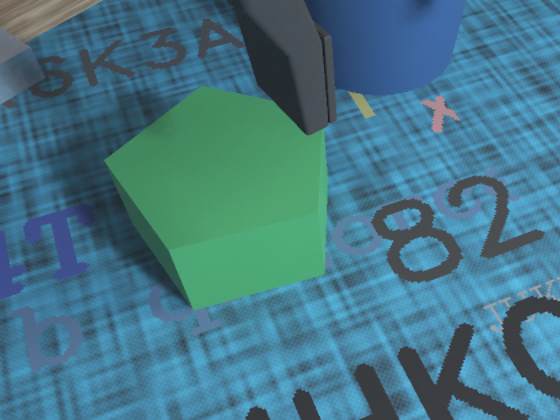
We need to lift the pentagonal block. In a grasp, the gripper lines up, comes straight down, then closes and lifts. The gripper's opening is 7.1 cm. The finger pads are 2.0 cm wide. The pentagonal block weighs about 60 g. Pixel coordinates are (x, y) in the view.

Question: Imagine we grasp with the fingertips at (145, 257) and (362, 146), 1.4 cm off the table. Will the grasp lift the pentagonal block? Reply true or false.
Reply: true
